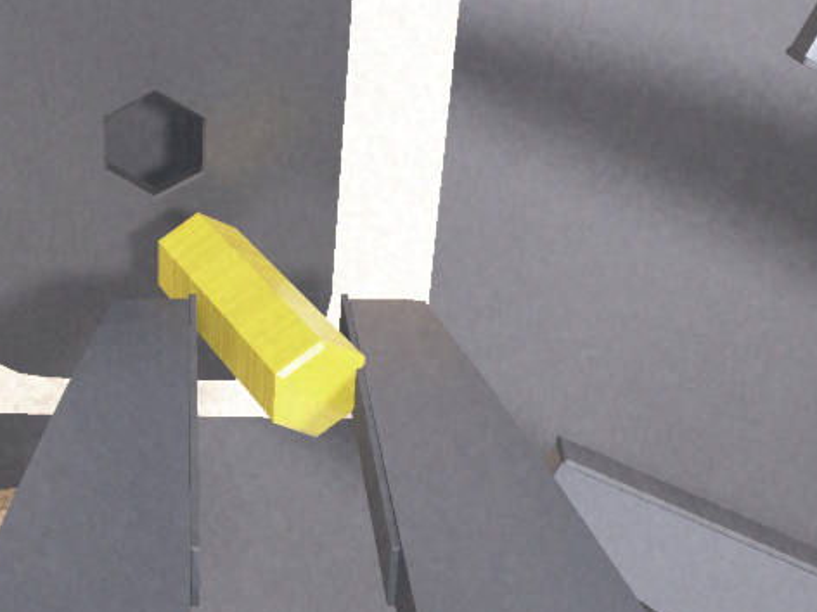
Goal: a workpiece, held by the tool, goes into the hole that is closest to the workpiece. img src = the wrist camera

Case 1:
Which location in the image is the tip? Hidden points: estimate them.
[195, 254]
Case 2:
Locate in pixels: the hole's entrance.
[154, 145]
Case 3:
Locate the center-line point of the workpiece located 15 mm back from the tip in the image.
[260, 324]
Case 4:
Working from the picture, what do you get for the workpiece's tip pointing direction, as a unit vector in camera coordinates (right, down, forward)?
[-0.37, -0.45, 0.81]
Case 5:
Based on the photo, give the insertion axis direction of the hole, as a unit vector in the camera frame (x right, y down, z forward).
[0.00, -0.48, 0.88]
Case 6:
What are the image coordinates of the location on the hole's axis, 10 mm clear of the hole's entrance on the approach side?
[152, 186]
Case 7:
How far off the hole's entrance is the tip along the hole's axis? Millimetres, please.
6.1 mm
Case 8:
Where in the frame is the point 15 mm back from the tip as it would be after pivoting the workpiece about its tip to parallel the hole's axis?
[196, 328]
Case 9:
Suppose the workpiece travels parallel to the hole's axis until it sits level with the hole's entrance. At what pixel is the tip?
[195, 228]
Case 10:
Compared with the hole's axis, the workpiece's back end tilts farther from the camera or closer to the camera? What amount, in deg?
0°
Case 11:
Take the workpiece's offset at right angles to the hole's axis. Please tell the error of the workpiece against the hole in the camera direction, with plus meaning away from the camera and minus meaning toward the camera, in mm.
+8.5 mm
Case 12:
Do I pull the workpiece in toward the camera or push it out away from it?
Pull it in toward the camera, 8.5 mm.
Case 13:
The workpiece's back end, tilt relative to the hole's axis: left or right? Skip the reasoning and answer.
right
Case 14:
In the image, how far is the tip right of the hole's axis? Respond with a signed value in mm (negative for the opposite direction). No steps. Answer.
+4.0
